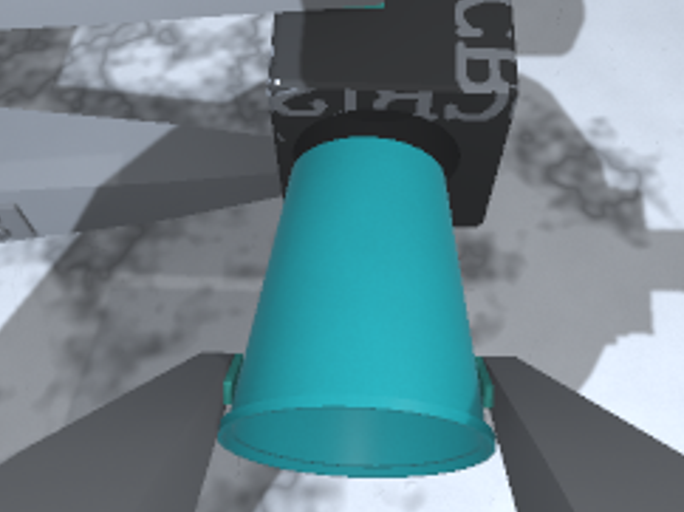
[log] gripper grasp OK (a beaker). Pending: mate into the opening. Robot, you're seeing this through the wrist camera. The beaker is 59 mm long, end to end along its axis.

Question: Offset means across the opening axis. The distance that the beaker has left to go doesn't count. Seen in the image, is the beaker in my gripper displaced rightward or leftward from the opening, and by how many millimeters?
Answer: Leftward, 1.7 mm

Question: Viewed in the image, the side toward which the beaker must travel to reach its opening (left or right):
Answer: Right
